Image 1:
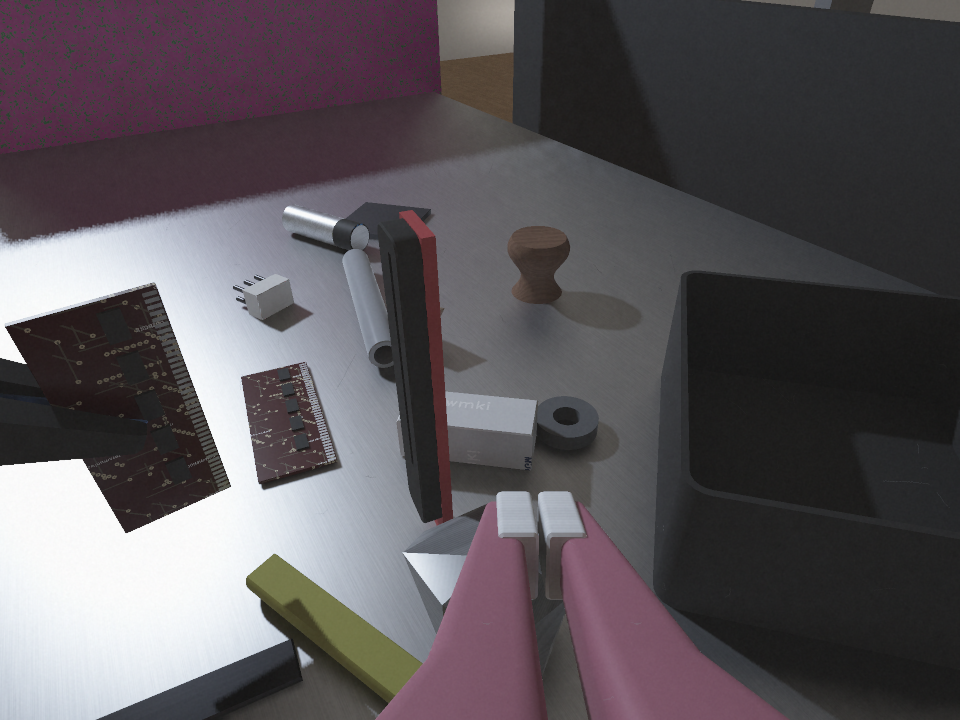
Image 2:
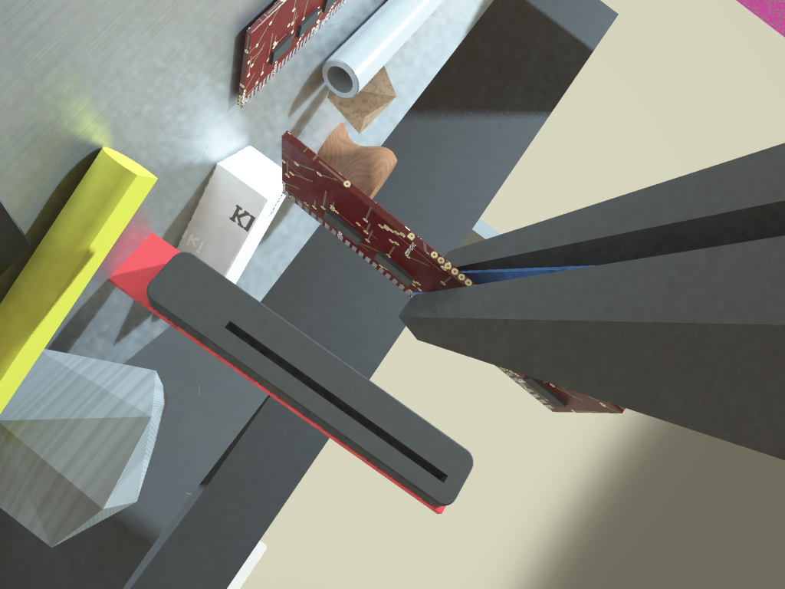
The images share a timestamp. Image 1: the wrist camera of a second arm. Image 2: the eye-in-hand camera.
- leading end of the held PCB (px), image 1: [198, 398]
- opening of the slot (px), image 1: [402, 372]
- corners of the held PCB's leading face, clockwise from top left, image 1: [156, 287], [158, 290], [230, 483], [228, 480]
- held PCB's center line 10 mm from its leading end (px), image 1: [163, 410]
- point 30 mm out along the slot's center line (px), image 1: [306, 397]
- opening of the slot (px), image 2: [337, 402]
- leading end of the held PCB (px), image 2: [419, 300]
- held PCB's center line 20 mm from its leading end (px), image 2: [439, 285]
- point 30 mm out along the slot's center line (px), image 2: [360, 382]
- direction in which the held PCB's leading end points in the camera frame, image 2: [-0.16, 0.16, 0.97]
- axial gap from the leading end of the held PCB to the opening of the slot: 60 mm
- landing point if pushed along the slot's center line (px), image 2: [359, 361]
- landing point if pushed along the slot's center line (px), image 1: [389, 351]

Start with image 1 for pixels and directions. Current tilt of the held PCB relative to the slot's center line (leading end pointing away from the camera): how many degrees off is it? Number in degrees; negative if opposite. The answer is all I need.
+10

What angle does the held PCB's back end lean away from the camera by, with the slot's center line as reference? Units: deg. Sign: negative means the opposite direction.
-10

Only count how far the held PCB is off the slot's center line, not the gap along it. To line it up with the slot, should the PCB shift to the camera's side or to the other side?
the camera's side

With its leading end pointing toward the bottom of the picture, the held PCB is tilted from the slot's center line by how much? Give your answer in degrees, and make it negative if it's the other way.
-8

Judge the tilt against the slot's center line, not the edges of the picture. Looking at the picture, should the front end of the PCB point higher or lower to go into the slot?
lower

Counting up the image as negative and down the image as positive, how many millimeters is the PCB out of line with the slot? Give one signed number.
-8 mm

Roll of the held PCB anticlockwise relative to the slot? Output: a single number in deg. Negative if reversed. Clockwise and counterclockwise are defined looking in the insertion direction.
-3

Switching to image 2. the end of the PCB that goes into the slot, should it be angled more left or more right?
left

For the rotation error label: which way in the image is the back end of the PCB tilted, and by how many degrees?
Left, 7°

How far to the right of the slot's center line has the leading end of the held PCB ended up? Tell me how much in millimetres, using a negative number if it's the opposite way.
+7

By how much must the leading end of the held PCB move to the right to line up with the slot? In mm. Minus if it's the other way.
-7
